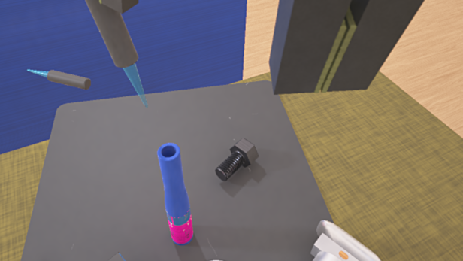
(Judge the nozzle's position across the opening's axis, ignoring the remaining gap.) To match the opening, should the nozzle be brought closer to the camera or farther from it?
Closer
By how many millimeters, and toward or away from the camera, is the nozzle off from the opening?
27.3 mm away from the camera.
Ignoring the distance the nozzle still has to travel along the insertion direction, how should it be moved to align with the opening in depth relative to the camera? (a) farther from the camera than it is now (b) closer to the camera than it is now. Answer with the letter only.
b
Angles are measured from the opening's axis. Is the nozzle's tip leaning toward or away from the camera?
It's leaning toward the camera.
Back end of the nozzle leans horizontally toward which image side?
Left
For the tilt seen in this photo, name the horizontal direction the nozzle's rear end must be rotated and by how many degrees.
Right, 9.9°
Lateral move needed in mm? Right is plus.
8.5 mm
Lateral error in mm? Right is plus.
-8.5 mm
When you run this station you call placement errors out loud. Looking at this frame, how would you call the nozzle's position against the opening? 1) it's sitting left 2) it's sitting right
1
